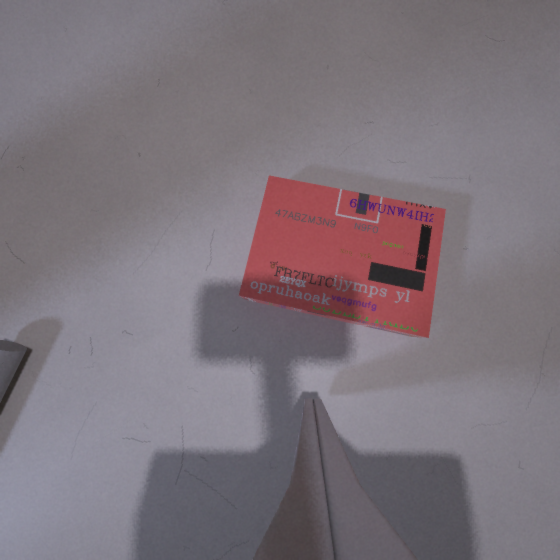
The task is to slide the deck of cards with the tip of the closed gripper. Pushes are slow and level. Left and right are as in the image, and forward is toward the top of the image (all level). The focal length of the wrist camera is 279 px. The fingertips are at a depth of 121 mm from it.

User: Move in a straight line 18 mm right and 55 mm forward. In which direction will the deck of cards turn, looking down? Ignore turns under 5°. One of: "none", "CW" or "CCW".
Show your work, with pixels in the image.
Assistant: The push goes from (312, 405) to (348, 280).
In the image, it goes mostly up.
The center of mass is at (340, 256).
The push's line passes right of the center of mass.
Pushing up, right of the center of mass, turns it counterclockwise.
Answer: CCW
